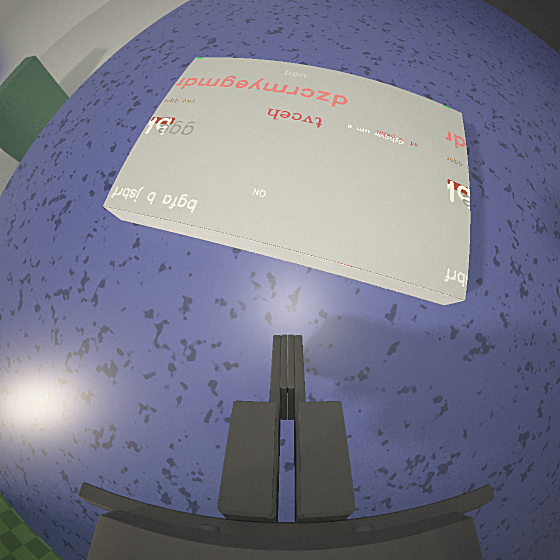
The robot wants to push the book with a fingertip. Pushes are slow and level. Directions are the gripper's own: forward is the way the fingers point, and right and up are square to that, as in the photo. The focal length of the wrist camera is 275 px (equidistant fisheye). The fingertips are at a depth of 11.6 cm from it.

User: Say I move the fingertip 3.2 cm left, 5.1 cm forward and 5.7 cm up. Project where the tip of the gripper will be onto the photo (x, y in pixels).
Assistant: (223, 193)

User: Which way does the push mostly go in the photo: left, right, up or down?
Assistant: up

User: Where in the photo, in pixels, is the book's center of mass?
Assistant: (304, 145)

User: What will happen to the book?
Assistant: It slides, and turns clockwise by about 20° (seen from above).
